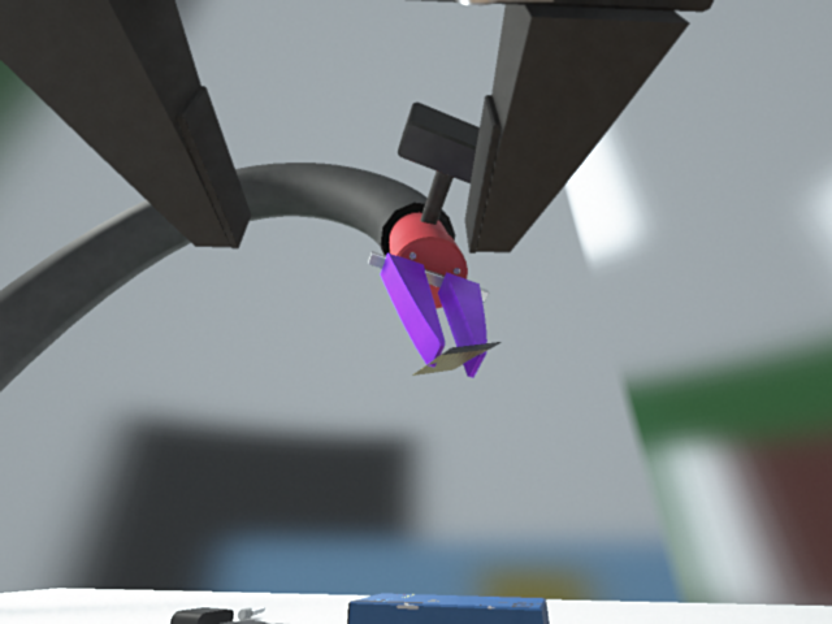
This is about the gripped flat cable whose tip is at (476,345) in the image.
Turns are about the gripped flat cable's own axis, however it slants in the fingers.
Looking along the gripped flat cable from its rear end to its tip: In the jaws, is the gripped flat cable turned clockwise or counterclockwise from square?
Clockwise
